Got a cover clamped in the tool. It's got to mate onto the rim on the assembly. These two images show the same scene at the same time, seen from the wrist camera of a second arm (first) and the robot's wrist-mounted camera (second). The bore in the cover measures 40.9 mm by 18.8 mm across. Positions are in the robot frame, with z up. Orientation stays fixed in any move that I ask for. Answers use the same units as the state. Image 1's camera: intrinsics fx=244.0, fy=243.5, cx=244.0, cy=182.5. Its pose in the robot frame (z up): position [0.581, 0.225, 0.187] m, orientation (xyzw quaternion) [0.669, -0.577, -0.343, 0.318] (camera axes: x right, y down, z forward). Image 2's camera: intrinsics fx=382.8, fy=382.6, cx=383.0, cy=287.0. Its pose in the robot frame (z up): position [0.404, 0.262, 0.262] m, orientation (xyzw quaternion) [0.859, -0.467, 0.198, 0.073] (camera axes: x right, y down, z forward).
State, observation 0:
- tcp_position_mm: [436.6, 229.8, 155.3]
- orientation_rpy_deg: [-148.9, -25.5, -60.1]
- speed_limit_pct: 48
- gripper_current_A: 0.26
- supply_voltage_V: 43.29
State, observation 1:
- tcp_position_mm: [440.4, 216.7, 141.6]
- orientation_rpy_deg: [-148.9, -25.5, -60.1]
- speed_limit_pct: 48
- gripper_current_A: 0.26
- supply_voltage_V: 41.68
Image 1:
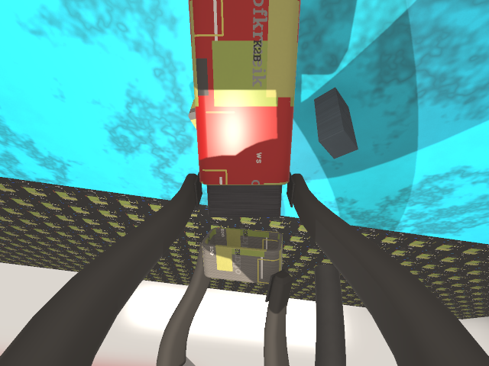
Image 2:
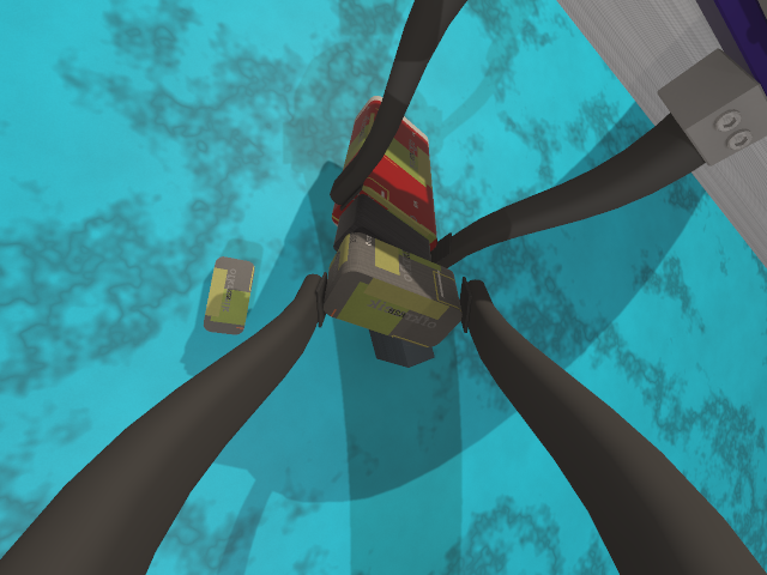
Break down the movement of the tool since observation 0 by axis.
[3.8, -13.1, -13.7]
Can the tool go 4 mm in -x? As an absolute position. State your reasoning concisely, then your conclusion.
Now at [440.4, 216.7, 141.6]
Move by [-4.0, 0.0, 0.0]
x: 440.4 - 4.0 = 436.4
y: 216.7 + 0.0 = 216.7
z: 141.6 + 0.0 = 141.6
Answer: [436.4, 216.7, 141.6]
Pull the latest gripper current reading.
0.26 A
